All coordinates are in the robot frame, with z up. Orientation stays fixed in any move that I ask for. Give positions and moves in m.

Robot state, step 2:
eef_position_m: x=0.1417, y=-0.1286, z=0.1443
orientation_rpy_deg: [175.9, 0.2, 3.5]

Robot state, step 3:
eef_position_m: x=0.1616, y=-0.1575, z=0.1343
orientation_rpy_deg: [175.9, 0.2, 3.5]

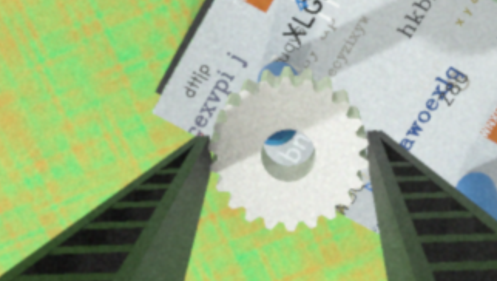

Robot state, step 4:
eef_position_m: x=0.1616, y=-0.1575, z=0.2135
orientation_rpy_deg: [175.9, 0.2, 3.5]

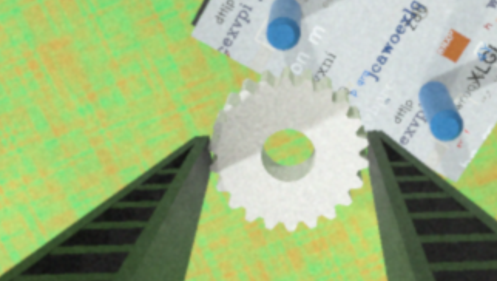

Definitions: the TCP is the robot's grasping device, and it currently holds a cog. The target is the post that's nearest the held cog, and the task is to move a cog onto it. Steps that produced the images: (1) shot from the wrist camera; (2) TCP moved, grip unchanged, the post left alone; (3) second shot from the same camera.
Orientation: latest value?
[175.9, 0.2, 3.5]

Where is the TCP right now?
x=0.1616, y=-0.1575, z=0.2135

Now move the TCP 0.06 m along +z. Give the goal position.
x=0.1616, y=-0.1575, z=0.2735
